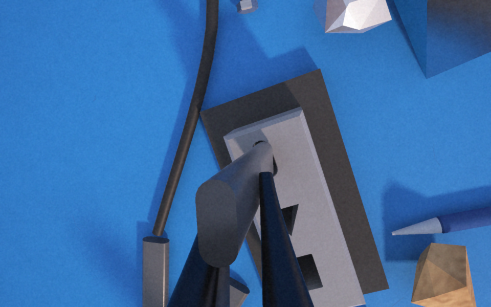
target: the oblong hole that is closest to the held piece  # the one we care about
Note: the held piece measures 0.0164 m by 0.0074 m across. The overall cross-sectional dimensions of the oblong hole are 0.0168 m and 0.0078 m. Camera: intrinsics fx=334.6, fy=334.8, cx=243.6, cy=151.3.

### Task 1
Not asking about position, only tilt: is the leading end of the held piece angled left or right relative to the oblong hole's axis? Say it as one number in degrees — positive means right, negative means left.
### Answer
1
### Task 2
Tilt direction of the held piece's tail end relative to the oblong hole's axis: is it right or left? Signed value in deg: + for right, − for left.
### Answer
-1
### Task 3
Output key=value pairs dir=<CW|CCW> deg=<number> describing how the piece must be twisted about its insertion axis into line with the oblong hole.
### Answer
dir=CCW deg=16
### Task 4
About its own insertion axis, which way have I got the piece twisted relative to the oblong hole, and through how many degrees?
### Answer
Clockwise, through 16 degrees.
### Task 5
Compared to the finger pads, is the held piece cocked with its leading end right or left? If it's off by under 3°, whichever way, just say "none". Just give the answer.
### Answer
Right
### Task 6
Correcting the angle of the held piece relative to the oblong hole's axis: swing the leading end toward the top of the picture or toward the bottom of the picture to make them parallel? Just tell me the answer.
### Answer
Up
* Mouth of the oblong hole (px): (264, 159)
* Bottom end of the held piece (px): (264, 160)
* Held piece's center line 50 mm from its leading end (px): (246, 185)
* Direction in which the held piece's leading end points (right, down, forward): [0.16, -0.11, 0.98]
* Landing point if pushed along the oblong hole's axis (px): (264, 159)
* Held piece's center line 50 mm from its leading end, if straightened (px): (249, 197)
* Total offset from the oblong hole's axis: 0.0 mm
